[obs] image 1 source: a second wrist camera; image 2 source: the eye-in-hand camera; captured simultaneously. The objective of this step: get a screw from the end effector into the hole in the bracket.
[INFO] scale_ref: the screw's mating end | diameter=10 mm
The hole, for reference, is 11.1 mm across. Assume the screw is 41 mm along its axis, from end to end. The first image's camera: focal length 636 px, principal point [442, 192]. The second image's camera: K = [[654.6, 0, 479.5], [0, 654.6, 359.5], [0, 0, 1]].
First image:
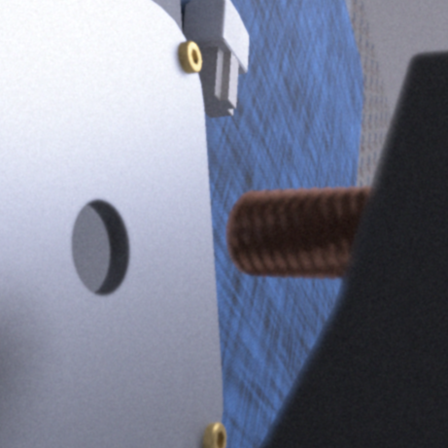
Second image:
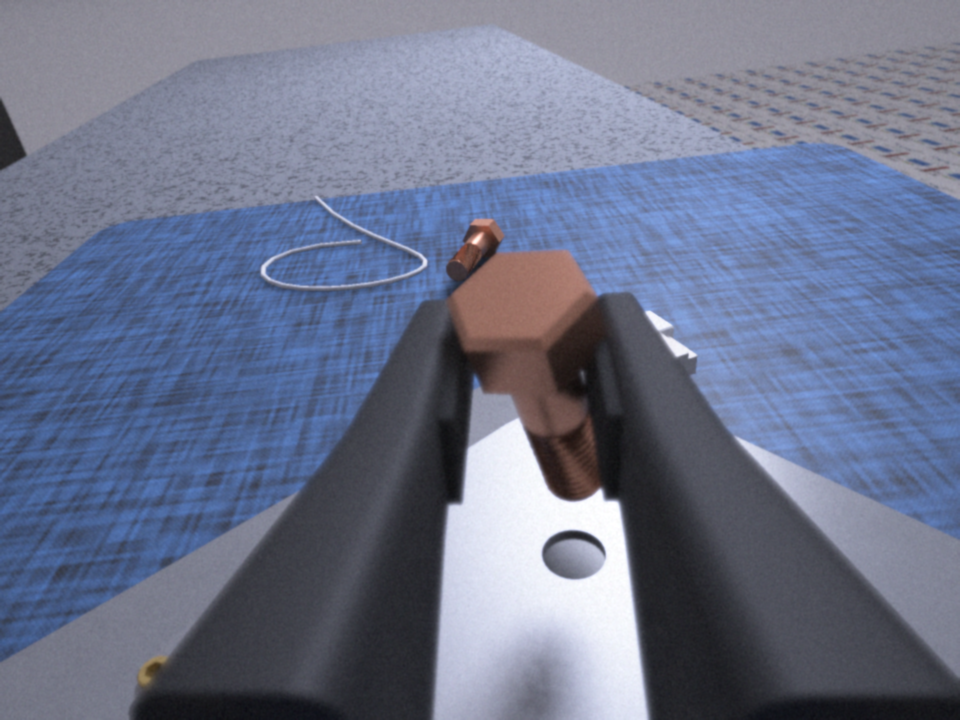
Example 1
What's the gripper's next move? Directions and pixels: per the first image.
Tilt the screw's tail end 4.5° toward the top of the picture and 18.9° to the far side, pivoting on its tip. Shift the screw 0.7 mm to the near side. Then slide it straight in.
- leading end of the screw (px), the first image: [253, 233]
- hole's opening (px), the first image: [102, 247]
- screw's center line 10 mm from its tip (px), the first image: [328, 233]
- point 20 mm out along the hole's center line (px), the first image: [273, 229]
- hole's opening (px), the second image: [573, 553]
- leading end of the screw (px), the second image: [575, 475]
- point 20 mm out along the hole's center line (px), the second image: [571, 465]
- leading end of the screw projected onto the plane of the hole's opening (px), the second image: [577, 551]
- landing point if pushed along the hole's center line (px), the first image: [106, 248]
